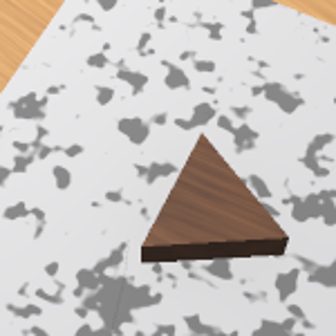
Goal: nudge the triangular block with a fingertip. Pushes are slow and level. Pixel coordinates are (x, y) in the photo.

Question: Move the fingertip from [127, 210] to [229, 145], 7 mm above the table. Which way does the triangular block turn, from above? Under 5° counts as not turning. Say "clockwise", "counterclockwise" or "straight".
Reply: clockwise
